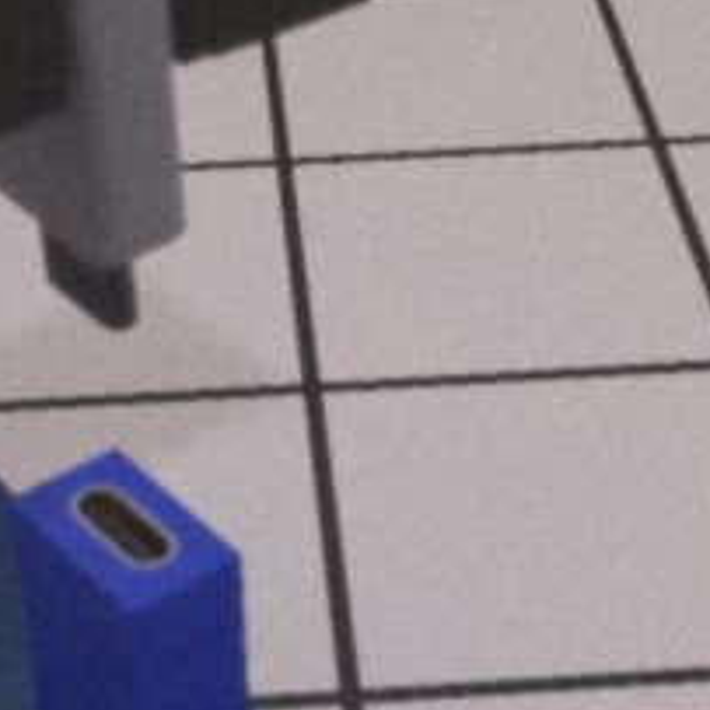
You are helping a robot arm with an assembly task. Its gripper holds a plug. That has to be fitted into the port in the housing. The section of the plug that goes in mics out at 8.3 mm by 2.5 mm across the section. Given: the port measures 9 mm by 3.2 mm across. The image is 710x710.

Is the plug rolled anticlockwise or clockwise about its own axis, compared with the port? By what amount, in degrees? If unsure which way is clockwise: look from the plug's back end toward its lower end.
0 deg
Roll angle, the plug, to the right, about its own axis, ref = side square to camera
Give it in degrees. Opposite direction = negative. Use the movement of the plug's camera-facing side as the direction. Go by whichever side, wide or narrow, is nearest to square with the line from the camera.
+30
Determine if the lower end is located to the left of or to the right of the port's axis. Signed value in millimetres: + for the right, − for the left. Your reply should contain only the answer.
-0.5
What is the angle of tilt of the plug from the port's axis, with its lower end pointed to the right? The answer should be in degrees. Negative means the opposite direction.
+1
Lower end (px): (92, 301)
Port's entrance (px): (123, 526)
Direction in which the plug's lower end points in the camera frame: [0.04, 0.74, 0.67]
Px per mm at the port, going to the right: 14.9
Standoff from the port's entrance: 18.5 mm
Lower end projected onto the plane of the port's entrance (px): (115, 530)
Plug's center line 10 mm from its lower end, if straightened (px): (78, 159)
